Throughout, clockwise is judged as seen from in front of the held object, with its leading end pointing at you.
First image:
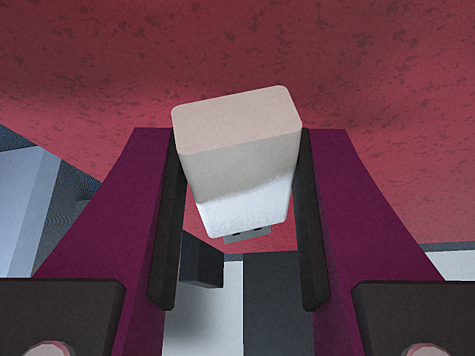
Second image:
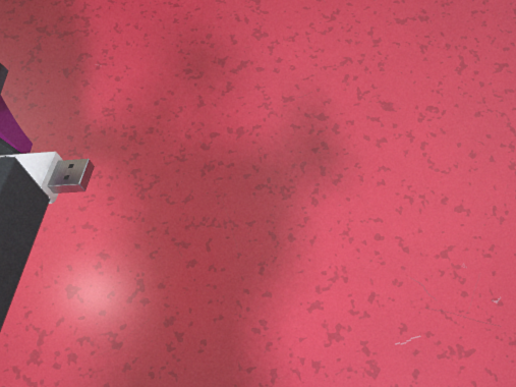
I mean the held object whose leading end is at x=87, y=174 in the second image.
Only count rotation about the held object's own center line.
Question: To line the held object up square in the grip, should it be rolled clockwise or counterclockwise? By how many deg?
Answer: 13.1° counterclockwise

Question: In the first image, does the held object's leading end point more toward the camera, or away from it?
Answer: away
